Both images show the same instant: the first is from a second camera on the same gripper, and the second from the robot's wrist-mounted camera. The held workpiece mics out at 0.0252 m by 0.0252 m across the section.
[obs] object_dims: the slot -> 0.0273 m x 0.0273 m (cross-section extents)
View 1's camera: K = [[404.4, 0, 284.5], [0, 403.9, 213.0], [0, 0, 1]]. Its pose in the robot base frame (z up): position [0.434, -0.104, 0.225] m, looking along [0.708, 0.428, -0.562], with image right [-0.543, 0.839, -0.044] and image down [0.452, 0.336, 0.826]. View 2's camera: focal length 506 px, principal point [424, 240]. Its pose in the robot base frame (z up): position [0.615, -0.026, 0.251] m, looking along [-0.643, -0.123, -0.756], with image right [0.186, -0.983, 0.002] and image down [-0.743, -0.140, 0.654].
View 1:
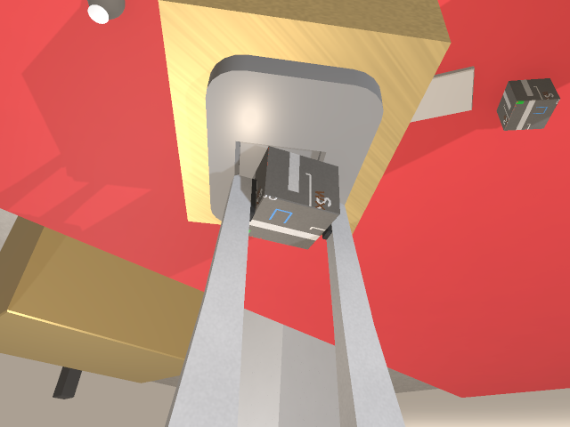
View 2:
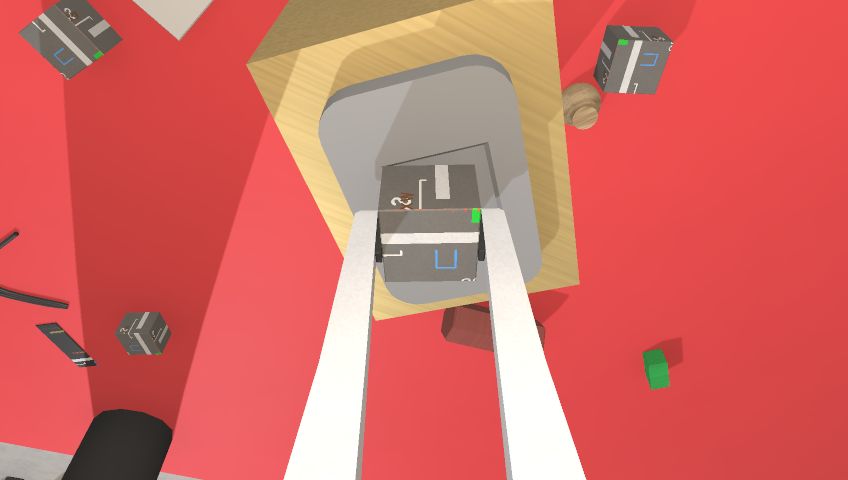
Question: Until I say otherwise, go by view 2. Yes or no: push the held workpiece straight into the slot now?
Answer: No. Twist the held workpiece 14° counterclockwise, as seen from its rear end. Shift the held workpiece 5.0 mm right and 1.0 mm to the near side. Then push it straight in.
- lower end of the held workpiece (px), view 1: [290, 177]
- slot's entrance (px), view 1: [276, 175]
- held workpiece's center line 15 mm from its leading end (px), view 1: [288, 212]
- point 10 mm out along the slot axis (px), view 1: [274, 198]
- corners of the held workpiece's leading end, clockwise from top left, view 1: [268, 145], [338, 165], [308, 204], [246, 188]
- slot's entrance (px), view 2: [446, 197]
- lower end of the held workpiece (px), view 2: [429, 201]
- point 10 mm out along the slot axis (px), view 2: [447, 219]
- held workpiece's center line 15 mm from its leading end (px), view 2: [429, 235]
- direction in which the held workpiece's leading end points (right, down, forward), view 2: [0.00, -0.65, 0.76]
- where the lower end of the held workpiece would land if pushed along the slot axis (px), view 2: [429, 201]
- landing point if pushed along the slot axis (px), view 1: [290, 177]
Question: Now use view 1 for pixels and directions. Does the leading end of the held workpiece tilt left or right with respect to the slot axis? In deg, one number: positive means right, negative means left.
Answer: 0
